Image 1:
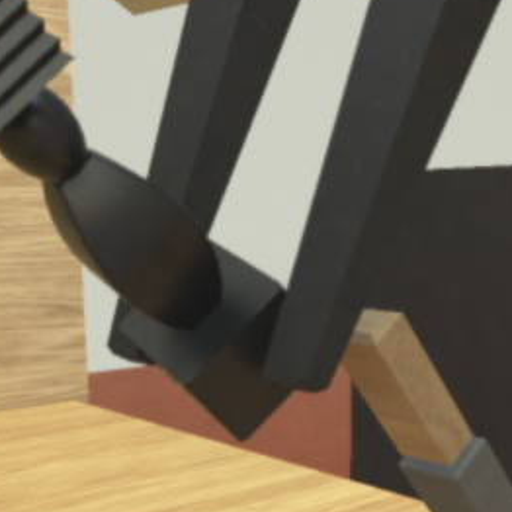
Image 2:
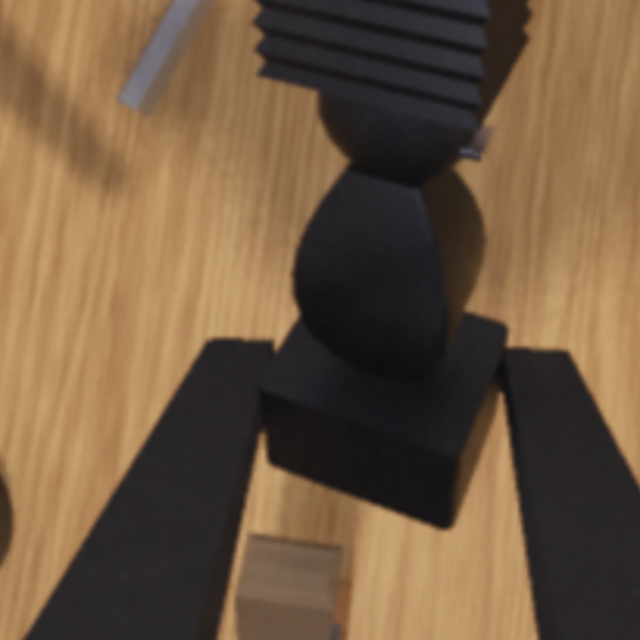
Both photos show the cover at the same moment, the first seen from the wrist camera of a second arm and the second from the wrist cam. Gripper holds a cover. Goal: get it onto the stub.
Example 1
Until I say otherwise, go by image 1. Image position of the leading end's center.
[250, 366]
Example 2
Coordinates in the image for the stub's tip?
[359, 319]
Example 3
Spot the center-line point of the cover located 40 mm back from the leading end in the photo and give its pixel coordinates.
[45, 142]
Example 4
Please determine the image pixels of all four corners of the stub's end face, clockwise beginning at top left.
[348, 307], [387, 311], [370, 332], [331, 327]
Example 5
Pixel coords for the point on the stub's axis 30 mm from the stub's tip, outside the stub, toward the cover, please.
[243, 133]
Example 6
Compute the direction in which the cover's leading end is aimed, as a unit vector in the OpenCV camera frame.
[0.49, 0.56, 0.67]
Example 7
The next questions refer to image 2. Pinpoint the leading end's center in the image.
[385, 432]
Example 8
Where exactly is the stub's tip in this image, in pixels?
[291, 566]
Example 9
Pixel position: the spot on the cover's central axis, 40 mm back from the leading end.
[395, 129]
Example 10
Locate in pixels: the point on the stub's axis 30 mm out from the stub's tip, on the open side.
[298, 418]
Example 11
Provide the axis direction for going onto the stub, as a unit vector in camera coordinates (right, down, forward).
[-0.10, 0.70, 0.71]
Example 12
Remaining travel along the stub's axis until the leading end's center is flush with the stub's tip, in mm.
3.5 mm
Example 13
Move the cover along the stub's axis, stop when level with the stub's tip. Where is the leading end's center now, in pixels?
[382, 447]
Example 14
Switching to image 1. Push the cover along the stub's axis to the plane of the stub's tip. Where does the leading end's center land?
[263, 384]
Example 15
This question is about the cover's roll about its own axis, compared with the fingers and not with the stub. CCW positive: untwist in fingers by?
+20°
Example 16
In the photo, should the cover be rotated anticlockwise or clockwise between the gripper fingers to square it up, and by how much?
It should be rotated 20° anticlockwise between the fingers.
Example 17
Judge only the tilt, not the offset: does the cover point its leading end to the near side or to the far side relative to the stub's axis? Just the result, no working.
far side
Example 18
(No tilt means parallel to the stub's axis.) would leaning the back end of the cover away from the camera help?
yes
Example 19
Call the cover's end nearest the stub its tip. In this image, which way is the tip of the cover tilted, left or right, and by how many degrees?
Right, 4 degrees
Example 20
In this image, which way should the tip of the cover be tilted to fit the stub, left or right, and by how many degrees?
Left, 4 degrees
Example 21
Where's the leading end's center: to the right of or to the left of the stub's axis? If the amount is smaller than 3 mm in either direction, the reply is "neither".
left
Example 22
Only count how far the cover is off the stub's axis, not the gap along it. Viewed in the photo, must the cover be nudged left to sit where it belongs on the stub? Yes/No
No
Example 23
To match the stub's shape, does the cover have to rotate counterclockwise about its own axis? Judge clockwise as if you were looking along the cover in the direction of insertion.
yes
